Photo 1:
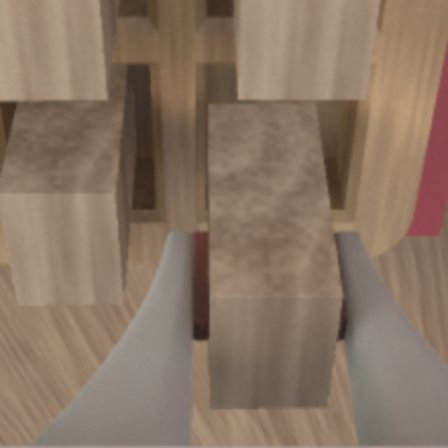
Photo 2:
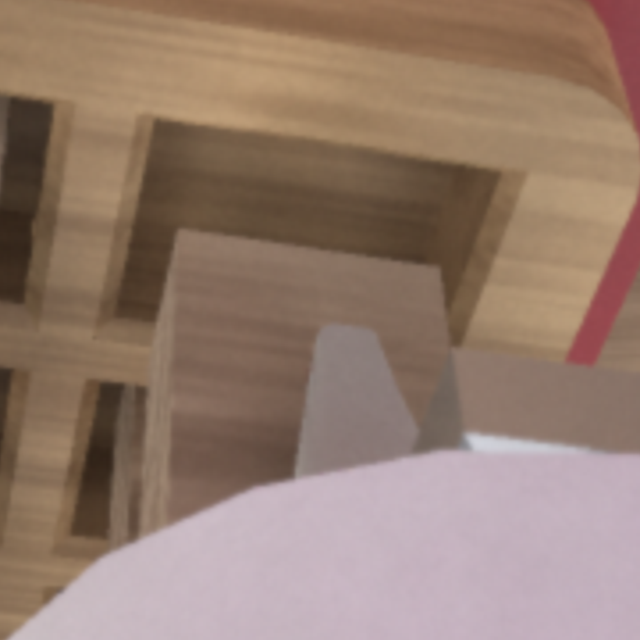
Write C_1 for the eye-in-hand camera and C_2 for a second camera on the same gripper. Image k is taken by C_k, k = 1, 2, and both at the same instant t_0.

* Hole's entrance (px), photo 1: (280, 148)
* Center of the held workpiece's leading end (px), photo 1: (259, 161)
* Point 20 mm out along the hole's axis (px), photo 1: (288, 242)
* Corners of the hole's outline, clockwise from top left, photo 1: (206, 71), (364, 71), (345, 216), (206, 216)
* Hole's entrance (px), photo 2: (301, 258)
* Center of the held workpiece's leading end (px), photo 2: (290, 313)
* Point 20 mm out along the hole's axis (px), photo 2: (310, 424)
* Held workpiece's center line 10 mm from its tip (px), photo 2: (293, 395)
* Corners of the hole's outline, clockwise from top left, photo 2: (153, 129), (504, 183), (432, 373), (112, 329)
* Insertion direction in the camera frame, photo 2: [0.01, -0.65, 0.76]
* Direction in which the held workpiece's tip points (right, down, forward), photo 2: [0.01, -0.65, 0.76]
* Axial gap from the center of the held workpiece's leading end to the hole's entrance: 3.5 mm
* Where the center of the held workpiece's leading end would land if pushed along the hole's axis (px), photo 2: (289, 287)
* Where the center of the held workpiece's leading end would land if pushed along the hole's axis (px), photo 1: (258, 146)
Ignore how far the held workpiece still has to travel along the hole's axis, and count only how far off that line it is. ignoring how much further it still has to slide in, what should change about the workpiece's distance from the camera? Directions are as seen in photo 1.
make it farther
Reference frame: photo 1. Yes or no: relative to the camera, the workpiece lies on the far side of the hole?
No
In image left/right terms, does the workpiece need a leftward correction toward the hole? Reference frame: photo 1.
No
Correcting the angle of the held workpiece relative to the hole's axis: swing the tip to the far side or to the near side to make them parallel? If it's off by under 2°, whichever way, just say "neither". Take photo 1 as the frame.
neither
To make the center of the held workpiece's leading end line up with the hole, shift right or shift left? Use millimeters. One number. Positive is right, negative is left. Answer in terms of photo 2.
1.2
